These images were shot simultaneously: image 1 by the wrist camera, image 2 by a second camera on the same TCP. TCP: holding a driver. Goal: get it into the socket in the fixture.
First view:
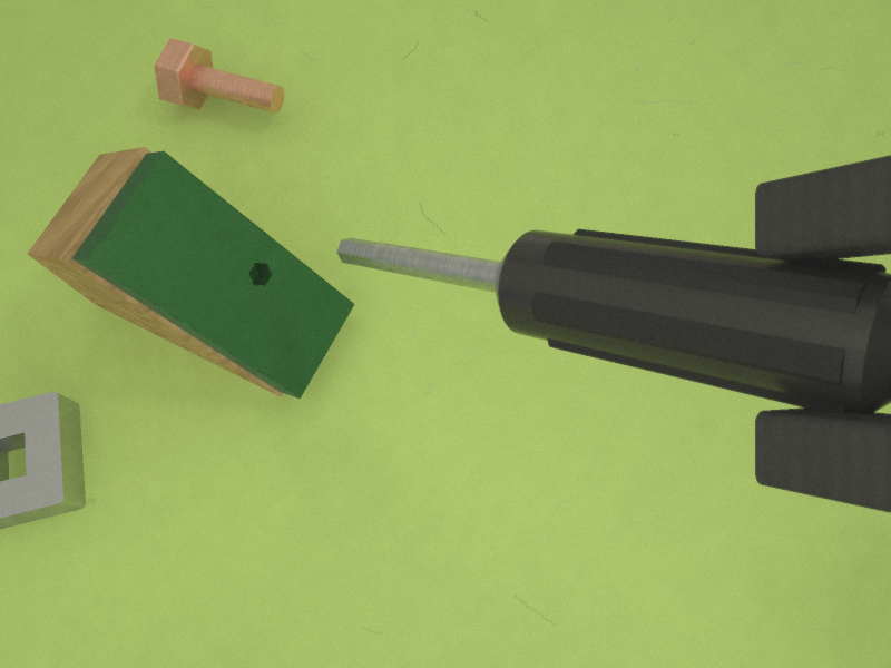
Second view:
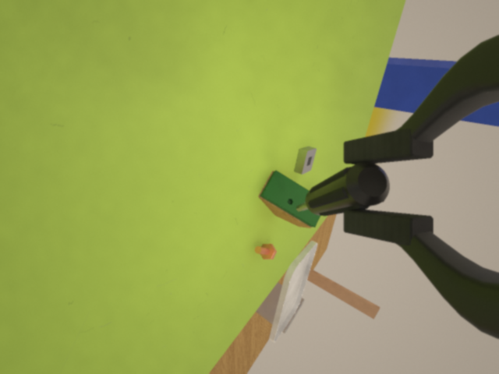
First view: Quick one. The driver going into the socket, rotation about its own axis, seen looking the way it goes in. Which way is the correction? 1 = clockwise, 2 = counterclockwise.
1
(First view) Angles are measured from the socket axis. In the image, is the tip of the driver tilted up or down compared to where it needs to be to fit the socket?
up
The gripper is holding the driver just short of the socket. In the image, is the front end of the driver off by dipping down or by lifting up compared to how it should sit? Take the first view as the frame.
up
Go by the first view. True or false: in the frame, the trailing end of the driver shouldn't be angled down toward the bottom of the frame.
True
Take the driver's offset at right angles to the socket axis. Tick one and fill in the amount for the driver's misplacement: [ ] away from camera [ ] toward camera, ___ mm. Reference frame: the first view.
Away from camera, 3 mm
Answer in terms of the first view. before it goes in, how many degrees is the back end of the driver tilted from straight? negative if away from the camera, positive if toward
-7°
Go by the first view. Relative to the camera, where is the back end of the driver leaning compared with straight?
Away from the camera
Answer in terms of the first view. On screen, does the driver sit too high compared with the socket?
Yes
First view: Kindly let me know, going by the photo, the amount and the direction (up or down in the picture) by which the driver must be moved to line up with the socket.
Down, 7 mm
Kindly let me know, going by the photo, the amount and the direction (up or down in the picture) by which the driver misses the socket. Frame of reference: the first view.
Up, 7 mm
